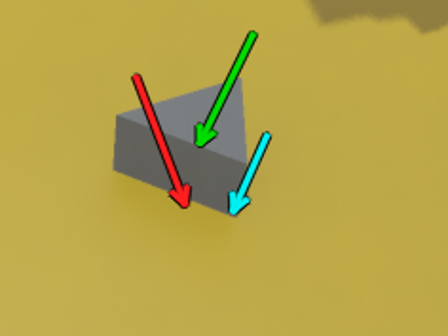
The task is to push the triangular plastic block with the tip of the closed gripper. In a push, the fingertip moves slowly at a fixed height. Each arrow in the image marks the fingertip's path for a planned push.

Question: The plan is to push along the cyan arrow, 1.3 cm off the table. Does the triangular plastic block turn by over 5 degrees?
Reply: Yes.
